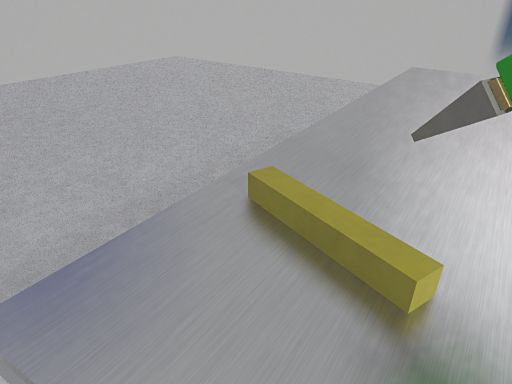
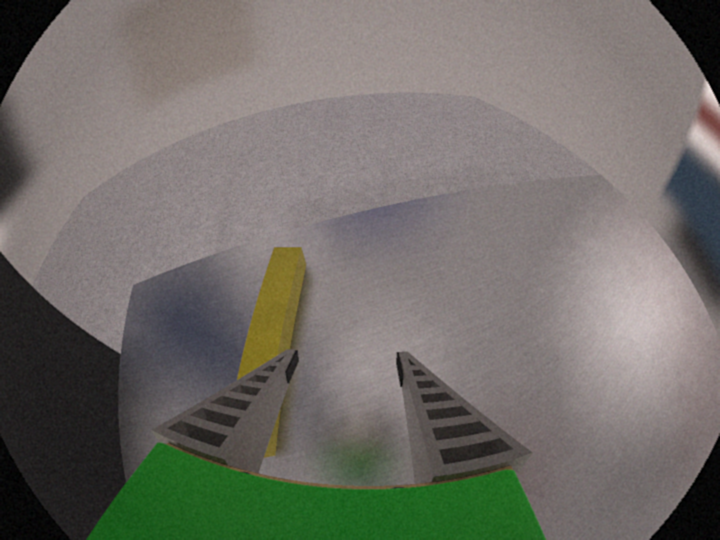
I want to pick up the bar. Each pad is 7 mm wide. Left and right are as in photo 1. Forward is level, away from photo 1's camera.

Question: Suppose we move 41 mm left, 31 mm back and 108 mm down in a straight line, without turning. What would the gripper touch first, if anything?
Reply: The bar
